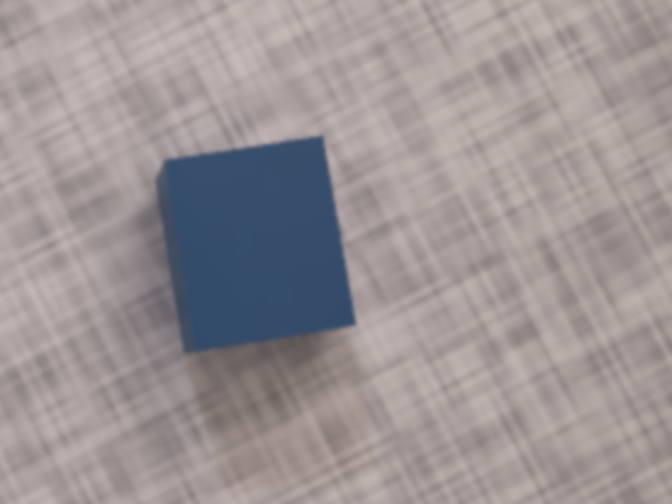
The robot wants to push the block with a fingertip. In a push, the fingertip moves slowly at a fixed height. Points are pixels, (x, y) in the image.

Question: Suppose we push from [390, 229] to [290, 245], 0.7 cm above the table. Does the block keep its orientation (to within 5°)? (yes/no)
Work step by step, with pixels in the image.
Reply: In the image, it goes mostly left.
The center of mass is at [250, 249]. Projected to the push's height, it's at [246, 251].
The push's line passes through the center of mass.
Pushing left, through the center of mass, slides it with almost no turn.
Answer: yes
